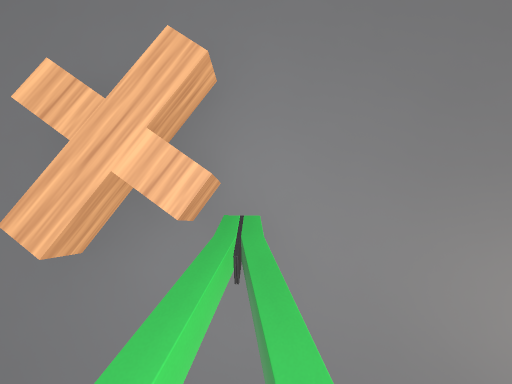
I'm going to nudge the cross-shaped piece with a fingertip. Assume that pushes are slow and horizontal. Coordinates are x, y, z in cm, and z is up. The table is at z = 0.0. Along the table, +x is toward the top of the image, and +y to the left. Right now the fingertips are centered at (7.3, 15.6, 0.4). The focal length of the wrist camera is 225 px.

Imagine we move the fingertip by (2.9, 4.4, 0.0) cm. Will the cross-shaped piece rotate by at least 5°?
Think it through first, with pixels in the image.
The push goes from (242, 227) to (169, 177).
In the image, it goes mostly left.
The center of mass is at (123, 142). Projected to the push's height, it's at (131, 147).
The push's line passes through the center of mass.
Pushing left, through the center of mass, slides it with almost no turn.
Answer: No

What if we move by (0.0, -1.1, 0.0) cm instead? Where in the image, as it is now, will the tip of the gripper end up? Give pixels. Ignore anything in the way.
(261, 227)

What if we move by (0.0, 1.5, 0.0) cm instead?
(216, 227)

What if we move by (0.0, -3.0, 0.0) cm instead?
(294, 227)

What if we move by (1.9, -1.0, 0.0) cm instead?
(259, 194)
